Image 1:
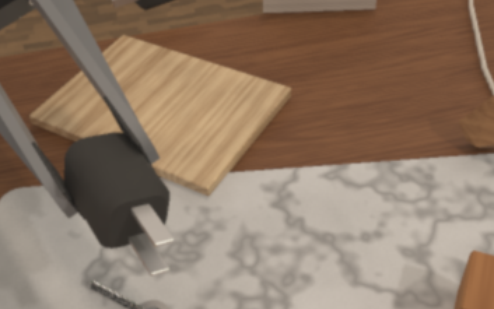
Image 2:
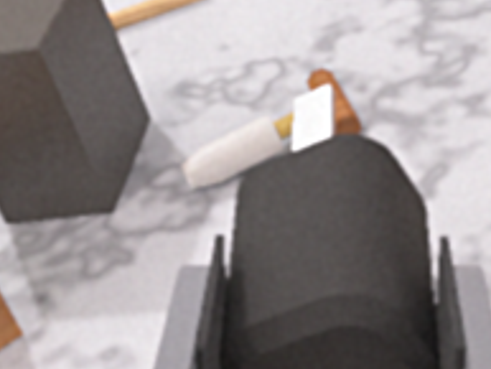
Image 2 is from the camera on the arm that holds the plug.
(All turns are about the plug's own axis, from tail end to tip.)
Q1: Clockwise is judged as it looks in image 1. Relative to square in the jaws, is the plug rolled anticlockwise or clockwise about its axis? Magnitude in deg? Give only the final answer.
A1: clockwise, 29 degrees
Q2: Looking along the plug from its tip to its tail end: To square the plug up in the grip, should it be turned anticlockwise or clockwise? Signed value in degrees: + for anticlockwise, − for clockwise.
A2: +29
